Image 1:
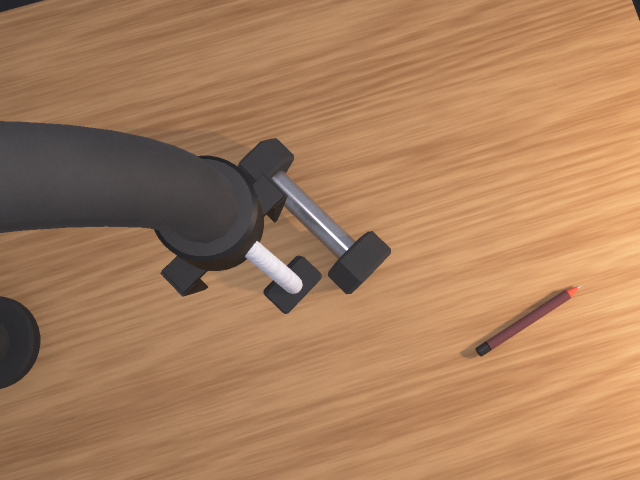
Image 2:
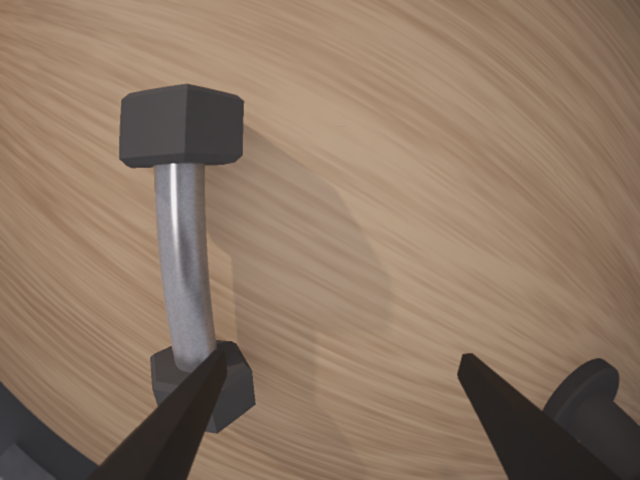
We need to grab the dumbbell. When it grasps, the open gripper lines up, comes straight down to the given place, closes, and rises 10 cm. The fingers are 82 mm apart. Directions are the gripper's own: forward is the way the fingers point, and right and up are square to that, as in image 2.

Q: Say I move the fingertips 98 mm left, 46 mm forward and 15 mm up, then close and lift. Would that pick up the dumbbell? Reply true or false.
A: true
